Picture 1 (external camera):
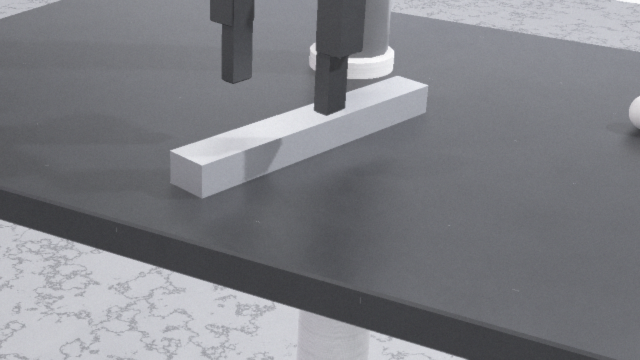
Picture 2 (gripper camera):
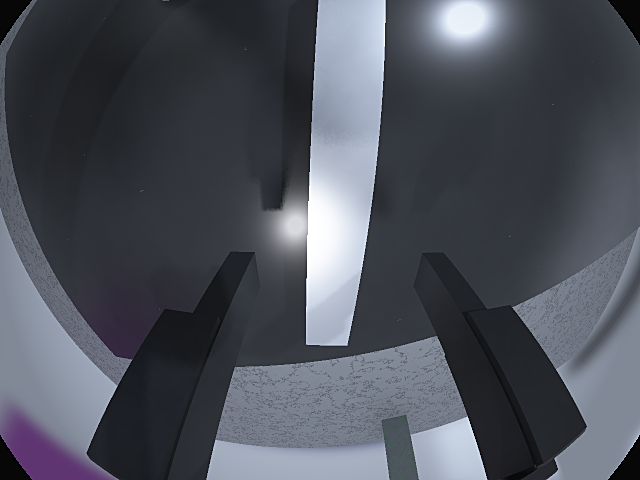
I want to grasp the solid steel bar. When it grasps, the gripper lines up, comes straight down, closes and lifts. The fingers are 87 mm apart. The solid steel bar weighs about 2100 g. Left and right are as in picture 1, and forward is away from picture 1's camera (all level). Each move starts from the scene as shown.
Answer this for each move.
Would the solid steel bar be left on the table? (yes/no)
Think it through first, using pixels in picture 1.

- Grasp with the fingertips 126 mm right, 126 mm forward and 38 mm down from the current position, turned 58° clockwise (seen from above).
Open fingertips: (416, 110) and (419, 80)
Their height above the table: 15 mm
Way in: clear.
The fingers overlap it by 12 mm from their tips.
They meet a corner or a slope.
That's too steep for friction to hold.
Answer: yes

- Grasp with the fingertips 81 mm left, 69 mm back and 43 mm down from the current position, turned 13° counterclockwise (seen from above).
Open fingertips: (122, 162) and (217, 188)
Their height above the table: 10 mm
Way in: clear.
The fingers overlap it by 17 mm from their tips.
They meet a corner or a slope.
That's too steep for friction to hold.
Answer: yes
